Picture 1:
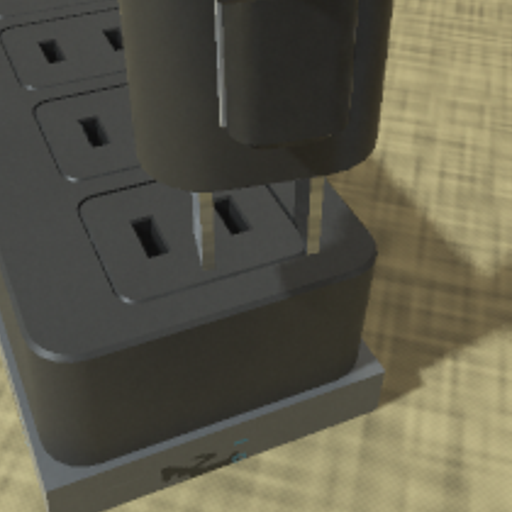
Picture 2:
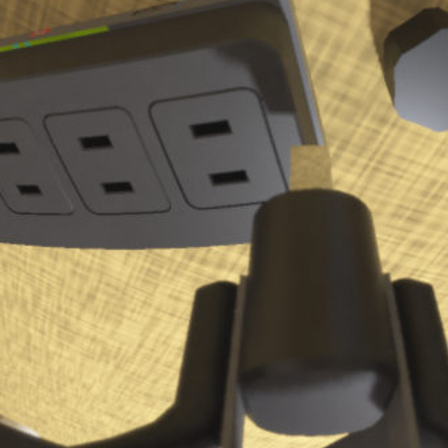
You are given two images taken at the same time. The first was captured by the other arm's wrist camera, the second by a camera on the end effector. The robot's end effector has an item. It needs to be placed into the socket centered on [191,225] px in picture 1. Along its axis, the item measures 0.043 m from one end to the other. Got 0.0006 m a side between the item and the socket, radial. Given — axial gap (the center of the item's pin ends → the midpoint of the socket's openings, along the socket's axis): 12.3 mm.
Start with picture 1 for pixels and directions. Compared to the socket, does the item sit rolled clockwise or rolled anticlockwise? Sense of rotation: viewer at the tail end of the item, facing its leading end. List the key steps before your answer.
Across its leading end, its midline runs from [198, 254] to [311, 236]
Matched to the socket, that would run from [202, 263] to [307, 228]
So it's rolled about 13° clockwise
Final answer: clockwise

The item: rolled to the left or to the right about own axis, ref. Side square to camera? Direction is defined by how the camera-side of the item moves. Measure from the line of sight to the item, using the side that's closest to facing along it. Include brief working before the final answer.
Across its leading end, its midline runs from [198, 254] to [311, 236]
Square to the camera, that would run from [197, 245] to [313, 245]
So it's rolled about 13° to the right
Final answer: right

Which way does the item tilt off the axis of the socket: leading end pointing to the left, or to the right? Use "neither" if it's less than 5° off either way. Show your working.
Leading end at [255, 245]
10 mm back along its center line: [255, 184]
If it were straight, that would be at [260, 182]
The difference has a component of 4.3 px to the left
At about 8.66 px/mm, that's 4.3 / 8.66 = 0.5 mm
Its tail end leans asin(0.5 / 10) = 3° that way, so its leading end points to the right
Final answer: neither

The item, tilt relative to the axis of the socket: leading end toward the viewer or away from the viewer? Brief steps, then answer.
If it were straight, the item would be seen about 46° from end-on
It's seen about 44° from end-on
Its tail end leans 46 - 44 = 2° toward the viewer, so its leading end points away from the viewer
Final answer: away

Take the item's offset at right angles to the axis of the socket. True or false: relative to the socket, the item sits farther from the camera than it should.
False

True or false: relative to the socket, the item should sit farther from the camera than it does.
True

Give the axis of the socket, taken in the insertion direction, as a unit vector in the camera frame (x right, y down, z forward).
[-0.03, 0.78, 0.62]

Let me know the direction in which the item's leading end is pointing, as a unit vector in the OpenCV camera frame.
[0.02, 0.76, 0.64]

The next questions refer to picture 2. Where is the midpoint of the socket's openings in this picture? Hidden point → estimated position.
[219, 154]

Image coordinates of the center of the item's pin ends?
[309, 175]

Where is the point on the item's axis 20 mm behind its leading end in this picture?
[312, 265]

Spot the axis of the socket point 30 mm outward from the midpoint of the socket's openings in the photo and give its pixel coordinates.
[189, 264]

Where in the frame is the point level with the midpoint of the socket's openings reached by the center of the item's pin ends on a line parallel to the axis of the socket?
[308, 137]

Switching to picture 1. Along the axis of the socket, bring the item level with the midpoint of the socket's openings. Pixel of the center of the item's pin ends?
[250, 313]
